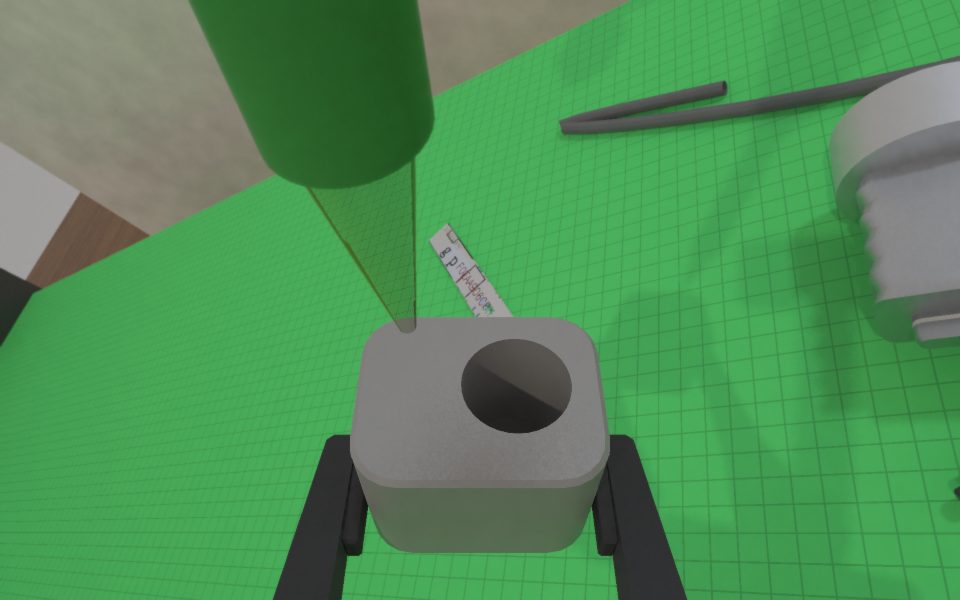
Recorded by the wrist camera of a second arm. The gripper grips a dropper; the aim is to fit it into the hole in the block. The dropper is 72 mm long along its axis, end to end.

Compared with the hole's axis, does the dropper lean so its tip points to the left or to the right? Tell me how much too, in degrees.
Right, 4 degrees
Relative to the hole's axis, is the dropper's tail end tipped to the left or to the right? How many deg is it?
Left, 4 degrees
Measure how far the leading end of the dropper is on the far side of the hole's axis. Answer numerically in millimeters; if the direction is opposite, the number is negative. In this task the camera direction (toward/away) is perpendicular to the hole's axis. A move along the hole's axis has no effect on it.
-10.9
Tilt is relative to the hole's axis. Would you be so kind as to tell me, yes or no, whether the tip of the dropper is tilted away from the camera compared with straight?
Yes
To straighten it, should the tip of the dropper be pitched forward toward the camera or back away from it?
The tip should be pitched forward toward the camera.
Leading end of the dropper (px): (407, 326)
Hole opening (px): (516, 383)
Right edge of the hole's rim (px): (571, 382)
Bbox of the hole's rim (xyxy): [461, 339, 571, 433]
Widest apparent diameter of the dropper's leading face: 18 px
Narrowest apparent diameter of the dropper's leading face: 15 px
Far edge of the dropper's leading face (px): (407, 318)
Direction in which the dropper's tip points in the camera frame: [0.06, 0.55, 0.83]
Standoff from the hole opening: 27.2 mm
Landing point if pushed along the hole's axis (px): (427, 461)
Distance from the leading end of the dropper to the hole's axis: 15.9 mm
